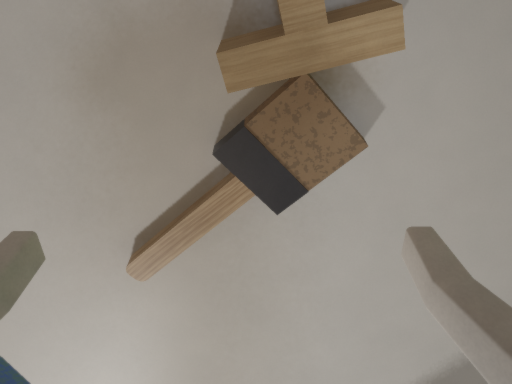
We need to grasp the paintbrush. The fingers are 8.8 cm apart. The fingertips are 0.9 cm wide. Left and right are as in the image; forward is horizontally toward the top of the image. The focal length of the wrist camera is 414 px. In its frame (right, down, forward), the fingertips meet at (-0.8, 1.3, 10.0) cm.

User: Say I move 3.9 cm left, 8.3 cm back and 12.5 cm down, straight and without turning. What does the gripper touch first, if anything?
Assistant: Nothing

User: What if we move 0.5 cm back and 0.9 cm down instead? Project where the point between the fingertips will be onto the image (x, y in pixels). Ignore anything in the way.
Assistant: (224, 241)

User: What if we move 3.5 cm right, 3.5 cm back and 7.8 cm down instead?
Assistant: (316, 199)

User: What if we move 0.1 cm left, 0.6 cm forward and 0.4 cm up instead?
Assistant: (216, 236)

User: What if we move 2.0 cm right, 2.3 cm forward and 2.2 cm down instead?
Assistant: (301, 122)

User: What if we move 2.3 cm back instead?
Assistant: (223, 311)

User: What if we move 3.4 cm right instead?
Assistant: (361, 245)

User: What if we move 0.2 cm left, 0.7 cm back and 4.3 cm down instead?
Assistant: (226, 184)
